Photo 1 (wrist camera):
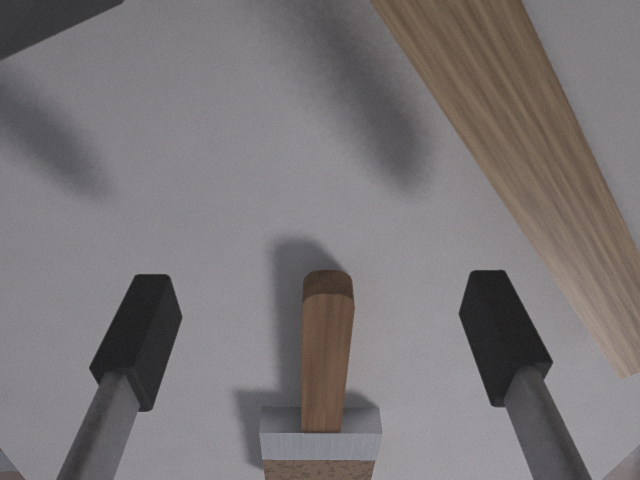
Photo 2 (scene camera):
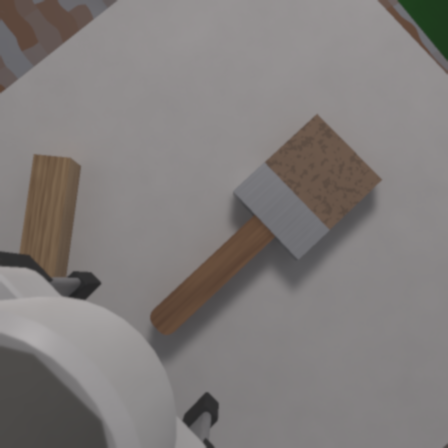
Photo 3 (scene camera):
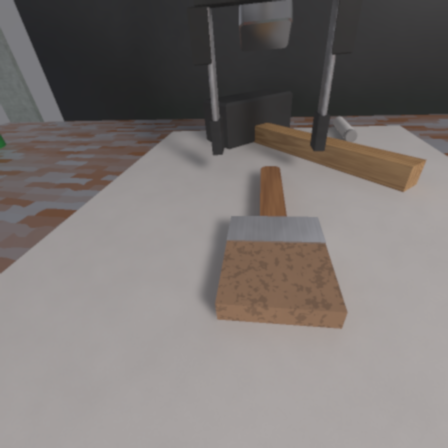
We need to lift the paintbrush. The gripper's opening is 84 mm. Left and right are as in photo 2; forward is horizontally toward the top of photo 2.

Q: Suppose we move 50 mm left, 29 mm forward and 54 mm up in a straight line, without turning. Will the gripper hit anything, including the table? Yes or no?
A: No
